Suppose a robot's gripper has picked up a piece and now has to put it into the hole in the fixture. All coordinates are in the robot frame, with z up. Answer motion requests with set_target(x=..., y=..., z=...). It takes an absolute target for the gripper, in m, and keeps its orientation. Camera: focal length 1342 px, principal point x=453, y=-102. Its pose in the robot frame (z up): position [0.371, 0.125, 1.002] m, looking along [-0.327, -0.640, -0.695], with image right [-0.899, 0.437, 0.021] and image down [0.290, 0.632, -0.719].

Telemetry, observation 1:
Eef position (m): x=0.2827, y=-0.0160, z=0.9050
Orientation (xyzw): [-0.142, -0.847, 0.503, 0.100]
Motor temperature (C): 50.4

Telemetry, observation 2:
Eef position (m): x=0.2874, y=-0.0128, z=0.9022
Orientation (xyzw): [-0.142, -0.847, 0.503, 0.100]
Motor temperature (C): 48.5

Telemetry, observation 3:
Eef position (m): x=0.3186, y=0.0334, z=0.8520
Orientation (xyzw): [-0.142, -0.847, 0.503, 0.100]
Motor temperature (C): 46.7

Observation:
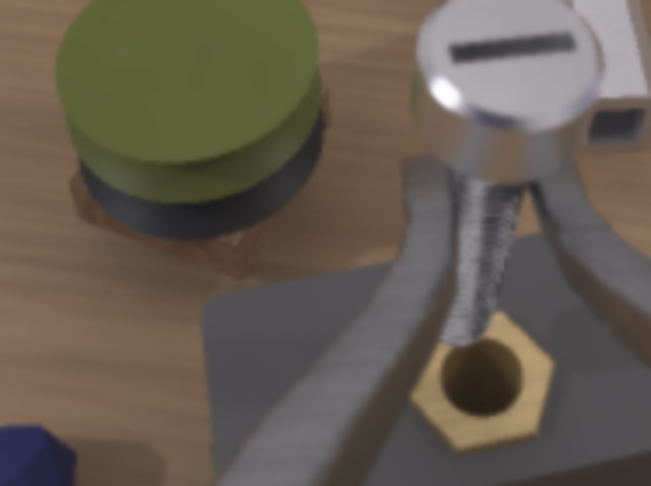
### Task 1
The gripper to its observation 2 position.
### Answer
set_target(x=0.2874, y=-0.0128, z=0.9022)
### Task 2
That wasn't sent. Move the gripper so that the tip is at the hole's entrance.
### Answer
set_target(x=0.3156, y=0.0380, z=0.8368)
